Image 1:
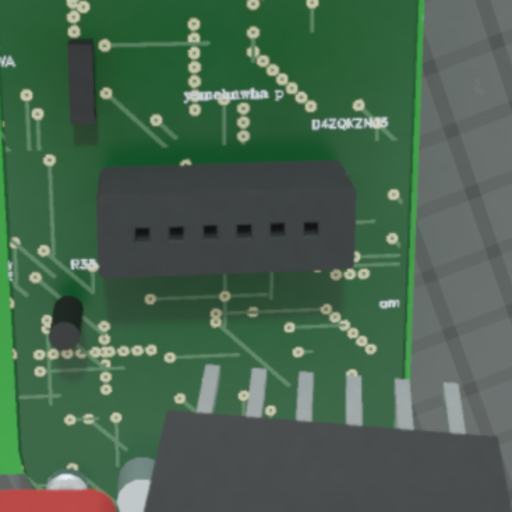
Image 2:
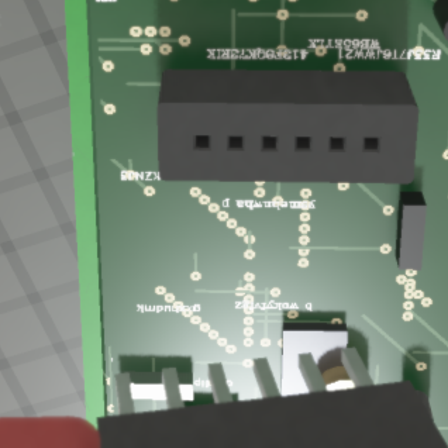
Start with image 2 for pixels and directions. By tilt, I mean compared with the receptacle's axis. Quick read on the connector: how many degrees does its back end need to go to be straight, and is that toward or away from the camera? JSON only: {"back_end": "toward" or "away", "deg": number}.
{"back_end": "away", "deg": 7}
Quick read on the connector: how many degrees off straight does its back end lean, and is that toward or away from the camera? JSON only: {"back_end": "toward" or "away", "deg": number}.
{"back_end": "toward", "deg": 7}
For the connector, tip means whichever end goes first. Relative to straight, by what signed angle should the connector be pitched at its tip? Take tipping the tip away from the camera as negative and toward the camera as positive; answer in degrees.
+7°
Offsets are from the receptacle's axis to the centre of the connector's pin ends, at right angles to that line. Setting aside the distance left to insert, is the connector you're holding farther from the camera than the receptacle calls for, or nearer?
Farther
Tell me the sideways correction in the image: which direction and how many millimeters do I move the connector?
Right, 5.4 mm
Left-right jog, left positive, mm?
-5.4 mm
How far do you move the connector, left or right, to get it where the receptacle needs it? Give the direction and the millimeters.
5.4 mm right
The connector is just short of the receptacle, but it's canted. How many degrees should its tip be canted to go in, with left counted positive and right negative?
-11°
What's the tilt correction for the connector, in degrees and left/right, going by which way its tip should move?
11° right
